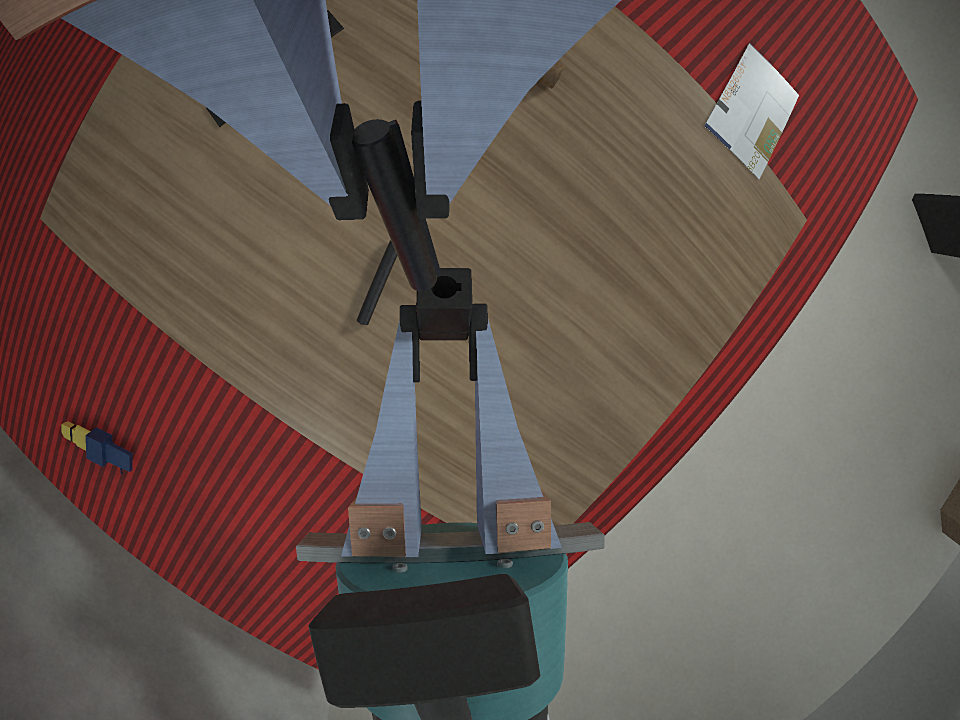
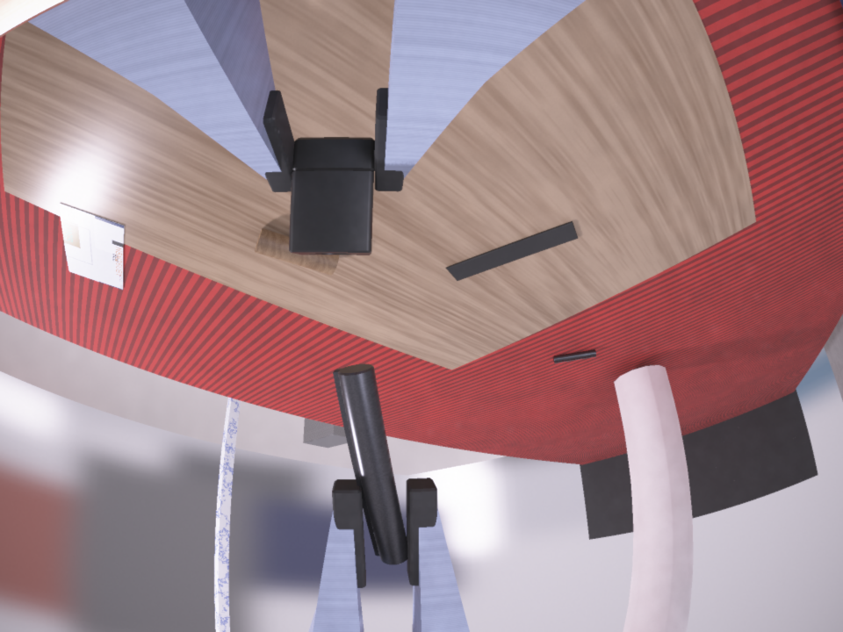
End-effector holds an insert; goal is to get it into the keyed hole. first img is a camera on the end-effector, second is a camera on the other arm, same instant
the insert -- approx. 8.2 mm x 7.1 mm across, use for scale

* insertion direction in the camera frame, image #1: [-0.08, 0.37, 0.93]
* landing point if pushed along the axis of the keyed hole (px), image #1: (425, 320)
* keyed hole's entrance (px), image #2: (332, 253)
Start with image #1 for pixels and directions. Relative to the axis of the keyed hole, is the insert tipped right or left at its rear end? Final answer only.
left
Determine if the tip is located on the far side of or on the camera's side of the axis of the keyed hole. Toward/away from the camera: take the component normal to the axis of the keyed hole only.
camera's side
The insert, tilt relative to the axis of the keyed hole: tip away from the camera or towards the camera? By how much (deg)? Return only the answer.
away, 0.1°
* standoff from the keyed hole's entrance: 22.2 mm
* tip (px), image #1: (423, 279)
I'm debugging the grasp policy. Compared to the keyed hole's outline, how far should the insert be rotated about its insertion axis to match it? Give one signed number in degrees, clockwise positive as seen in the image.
21.7°
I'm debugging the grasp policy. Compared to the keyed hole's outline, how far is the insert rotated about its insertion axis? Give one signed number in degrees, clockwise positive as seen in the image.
-21.7°
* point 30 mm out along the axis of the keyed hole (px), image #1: (446, 224)
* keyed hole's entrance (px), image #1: (444, 286)
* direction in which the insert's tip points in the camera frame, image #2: [-0.14, -0.98, -0.13]
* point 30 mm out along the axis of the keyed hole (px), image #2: (333, 389)
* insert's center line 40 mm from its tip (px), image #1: (381, 162)
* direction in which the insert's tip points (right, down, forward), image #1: [0.08, 0.36, 0.93]
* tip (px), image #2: (355, 368)
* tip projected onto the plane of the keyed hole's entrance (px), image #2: (356, 251)
